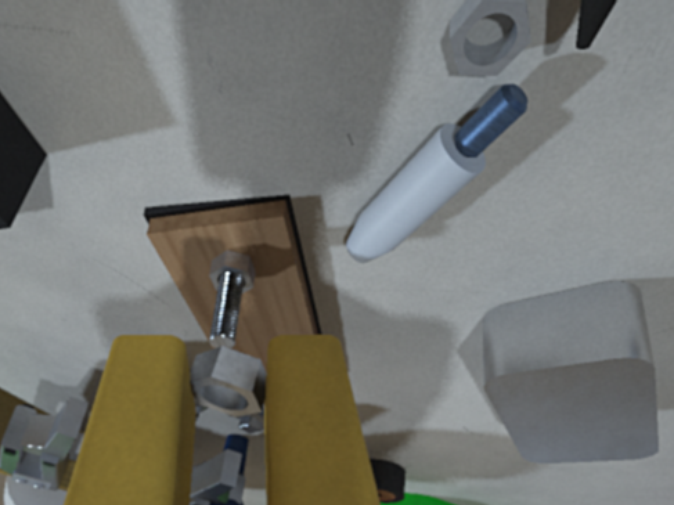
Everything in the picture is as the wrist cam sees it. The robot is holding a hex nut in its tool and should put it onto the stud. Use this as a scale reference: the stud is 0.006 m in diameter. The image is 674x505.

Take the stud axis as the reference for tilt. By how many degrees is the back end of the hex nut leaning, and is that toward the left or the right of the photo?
9°, toward the left.

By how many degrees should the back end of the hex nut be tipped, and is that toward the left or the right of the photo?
9°, toward the right.

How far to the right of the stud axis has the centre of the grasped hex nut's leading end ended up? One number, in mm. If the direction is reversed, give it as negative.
+2.7

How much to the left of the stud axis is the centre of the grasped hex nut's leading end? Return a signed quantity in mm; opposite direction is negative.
-2.7

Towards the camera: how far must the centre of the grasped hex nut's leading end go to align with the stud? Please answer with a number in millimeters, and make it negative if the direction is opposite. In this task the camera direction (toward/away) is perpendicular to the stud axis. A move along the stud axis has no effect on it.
-34.7

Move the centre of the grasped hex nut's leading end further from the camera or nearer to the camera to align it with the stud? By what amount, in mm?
34.7 mm further
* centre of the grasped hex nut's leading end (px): [234, 367]
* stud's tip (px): [221, 343]
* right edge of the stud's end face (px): [234, 345]
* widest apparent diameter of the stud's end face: 26 px
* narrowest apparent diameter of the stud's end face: 14 px
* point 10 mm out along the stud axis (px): [215, 381]
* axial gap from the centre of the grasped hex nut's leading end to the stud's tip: 25.9 mm
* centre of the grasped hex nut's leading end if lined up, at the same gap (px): [204, 449]
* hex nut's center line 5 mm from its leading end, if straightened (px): [229, 398]
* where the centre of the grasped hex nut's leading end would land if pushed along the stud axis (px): [253, 231]
